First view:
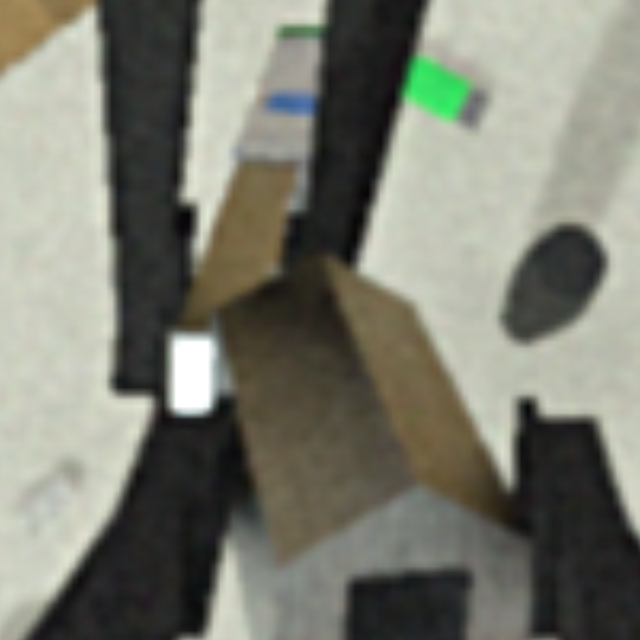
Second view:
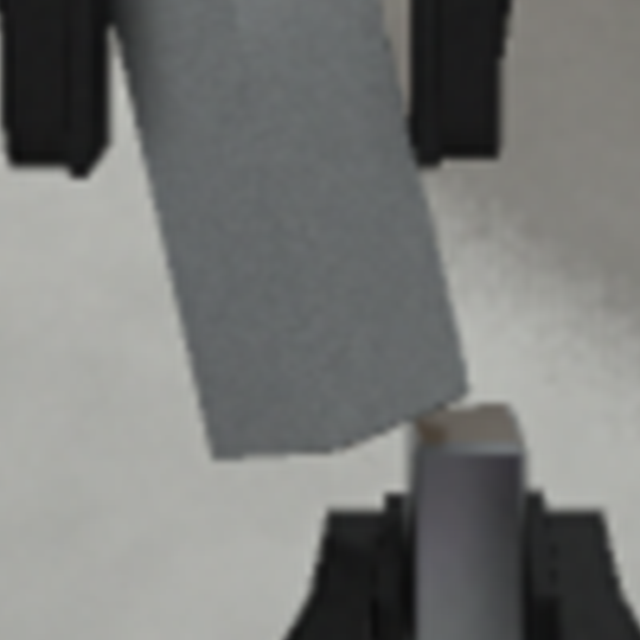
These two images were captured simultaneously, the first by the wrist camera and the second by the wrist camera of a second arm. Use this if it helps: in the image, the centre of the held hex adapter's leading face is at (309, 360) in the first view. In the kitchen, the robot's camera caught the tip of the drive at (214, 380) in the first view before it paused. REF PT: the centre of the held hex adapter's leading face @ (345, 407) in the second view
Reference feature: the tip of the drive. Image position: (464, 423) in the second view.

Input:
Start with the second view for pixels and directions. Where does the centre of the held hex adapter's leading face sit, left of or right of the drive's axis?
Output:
Left
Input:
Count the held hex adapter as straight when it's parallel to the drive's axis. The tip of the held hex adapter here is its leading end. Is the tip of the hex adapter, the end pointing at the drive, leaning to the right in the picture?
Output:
Yes
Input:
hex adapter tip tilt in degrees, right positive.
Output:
13
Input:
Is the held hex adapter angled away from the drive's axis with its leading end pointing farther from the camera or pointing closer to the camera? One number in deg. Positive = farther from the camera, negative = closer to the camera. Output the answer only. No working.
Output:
-5
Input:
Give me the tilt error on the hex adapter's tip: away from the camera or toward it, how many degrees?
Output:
Toward the camera, 5°
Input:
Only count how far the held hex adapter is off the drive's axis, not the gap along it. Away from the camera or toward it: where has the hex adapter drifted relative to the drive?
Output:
Toward it
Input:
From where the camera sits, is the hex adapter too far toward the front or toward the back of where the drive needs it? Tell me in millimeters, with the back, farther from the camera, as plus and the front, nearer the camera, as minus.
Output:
-3.8 mm
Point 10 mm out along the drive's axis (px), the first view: (202, 422)
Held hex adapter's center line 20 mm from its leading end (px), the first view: (347, 467)
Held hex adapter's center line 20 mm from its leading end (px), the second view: (288, 164)
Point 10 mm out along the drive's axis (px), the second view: (463, 304)
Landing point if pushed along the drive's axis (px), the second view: (345, 443)
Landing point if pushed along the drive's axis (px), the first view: (311, 349)
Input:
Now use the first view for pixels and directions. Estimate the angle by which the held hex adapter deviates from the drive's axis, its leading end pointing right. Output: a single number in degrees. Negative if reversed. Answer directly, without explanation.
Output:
-14
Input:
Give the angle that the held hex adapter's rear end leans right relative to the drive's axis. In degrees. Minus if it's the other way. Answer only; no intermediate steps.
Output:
14
